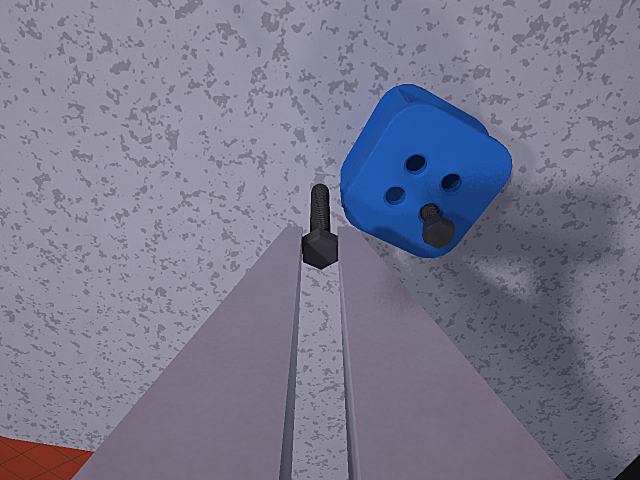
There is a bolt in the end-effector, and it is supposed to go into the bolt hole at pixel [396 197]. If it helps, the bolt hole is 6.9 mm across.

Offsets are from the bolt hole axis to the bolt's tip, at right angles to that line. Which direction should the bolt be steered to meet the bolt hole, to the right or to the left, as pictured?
It should be steered to the right.
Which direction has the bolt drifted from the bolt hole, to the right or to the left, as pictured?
It has drifted to the left.
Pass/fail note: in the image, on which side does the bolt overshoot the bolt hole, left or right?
Left
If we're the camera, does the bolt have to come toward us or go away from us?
away from us
